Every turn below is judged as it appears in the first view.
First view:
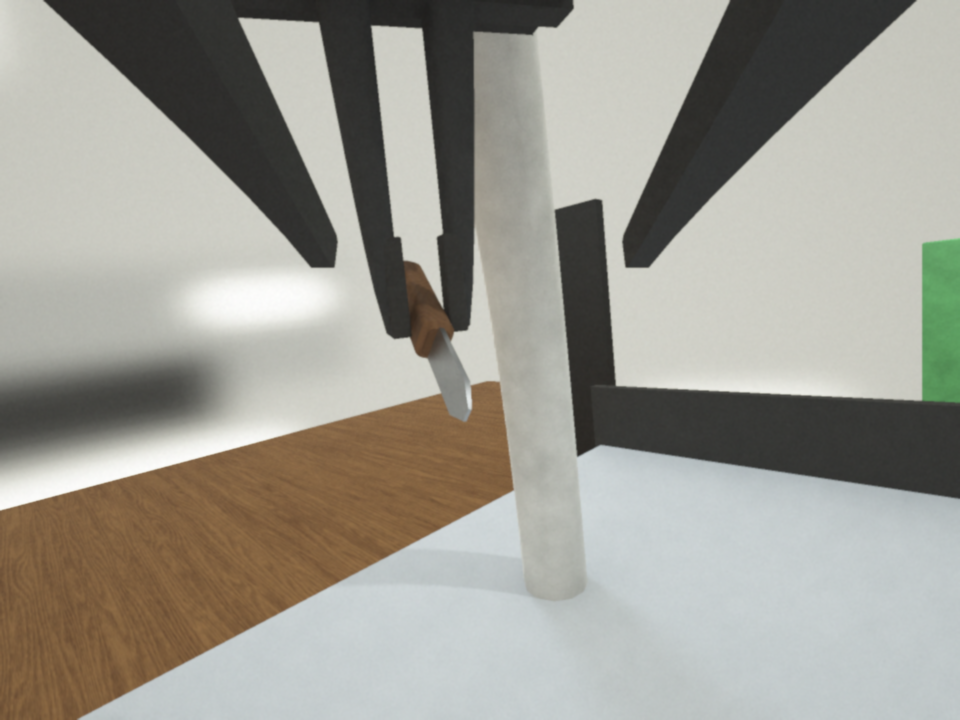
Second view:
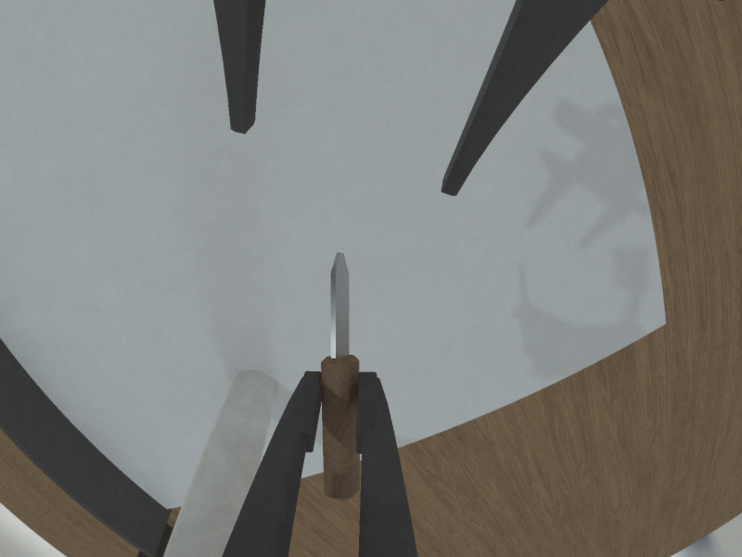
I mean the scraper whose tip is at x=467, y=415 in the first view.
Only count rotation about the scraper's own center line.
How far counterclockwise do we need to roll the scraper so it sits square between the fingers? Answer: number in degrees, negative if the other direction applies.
19.2

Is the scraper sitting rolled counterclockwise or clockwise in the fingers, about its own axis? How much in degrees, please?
19.2° clockwise
